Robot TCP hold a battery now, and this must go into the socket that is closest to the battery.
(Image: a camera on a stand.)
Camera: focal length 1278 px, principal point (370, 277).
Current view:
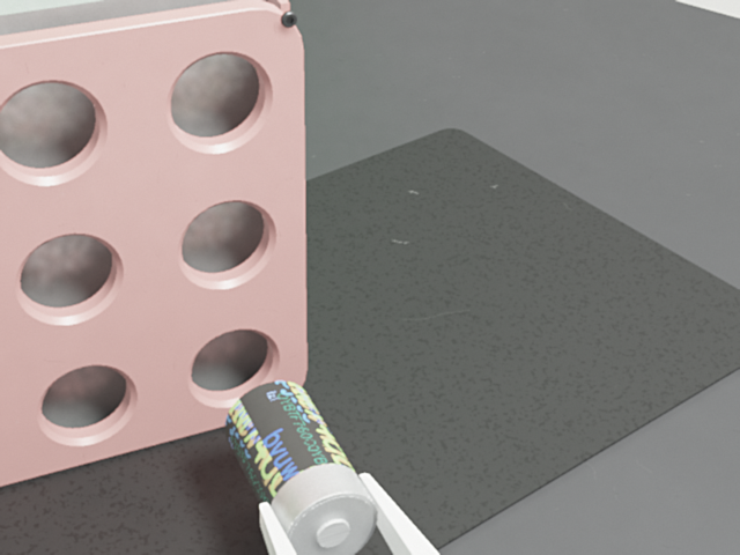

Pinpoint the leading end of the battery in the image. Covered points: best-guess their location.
(267, 417)
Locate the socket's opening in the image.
(234, 368)
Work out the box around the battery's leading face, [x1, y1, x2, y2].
[224, 380, 309, 453]
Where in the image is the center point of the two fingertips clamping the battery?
(313, 496)
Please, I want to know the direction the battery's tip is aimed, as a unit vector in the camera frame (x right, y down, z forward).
[-0.40, -0.53, 0.74]
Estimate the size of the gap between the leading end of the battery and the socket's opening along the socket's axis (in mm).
37.5
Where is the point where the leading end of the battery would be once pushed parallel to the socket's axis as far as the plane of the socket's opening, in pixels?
(233, 357)
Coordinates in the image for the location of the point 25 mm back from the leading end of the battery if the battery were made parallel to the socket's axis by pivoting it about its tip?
(292, 461)
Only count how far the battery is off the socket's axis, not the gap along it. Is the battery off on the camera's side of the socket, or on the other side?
the camera's side
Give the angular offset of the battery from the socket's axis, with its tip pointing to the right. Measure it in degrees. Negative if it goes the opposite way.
0
